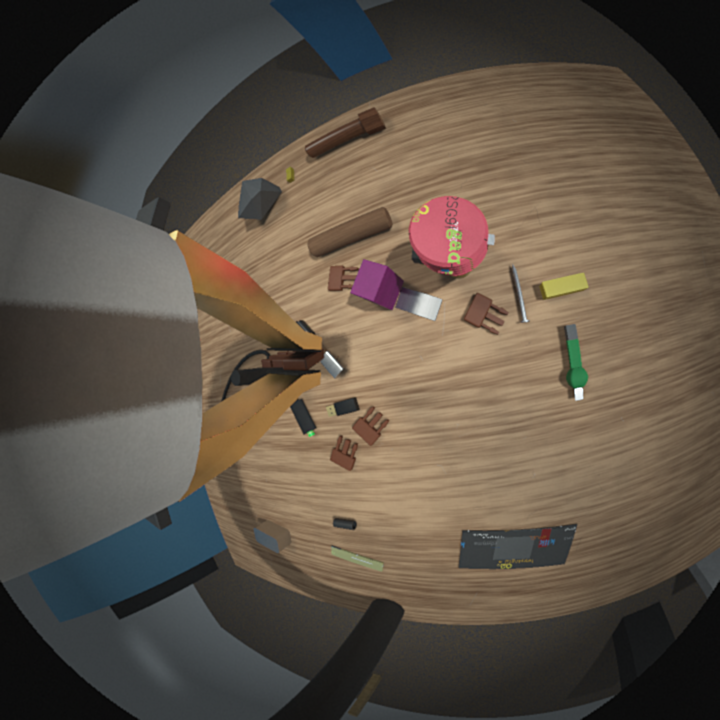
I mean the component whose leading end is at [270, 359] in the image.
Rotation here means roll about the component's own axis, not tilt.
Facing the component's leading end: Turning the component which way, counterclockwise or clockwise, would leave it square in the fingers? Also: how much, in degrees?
14.7° counterclockwise
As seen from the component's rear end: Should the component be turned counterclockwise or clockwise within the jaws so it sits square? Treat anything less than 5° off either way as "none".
clockwise
